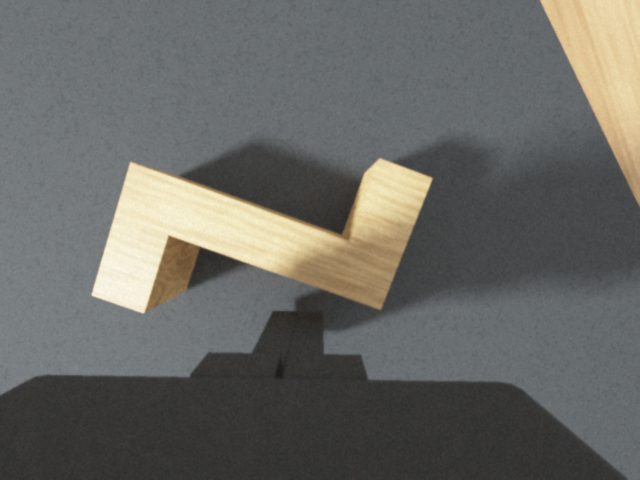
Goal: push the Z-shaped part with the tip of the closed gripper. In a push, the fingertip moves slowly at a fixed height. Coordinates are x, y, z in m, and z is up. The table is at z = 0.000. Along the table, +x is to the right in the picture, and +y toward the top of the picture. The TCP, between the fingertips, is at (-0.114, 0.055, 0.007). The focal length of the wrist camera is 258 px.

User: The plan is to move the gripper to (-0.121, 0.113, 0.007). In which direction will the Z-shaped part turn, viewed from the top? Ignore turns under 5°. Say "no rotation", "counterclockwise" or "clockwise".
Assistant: counterclockwise

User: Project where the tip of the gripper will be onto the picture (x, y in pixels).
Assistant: (281, 209)

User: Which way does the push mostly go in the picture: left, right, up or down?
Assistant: up

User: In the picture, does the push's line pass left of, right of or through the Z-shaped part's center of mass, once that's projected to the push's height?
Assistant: Right of it

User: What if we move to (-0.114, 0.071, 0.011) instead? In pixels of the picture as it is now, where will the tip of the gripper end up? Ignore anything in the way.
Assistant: (296, 297)

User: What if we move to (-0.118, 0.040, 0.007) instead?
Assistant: (290, 357)

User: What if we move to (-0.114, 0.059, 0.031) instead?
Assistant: (292, 342)
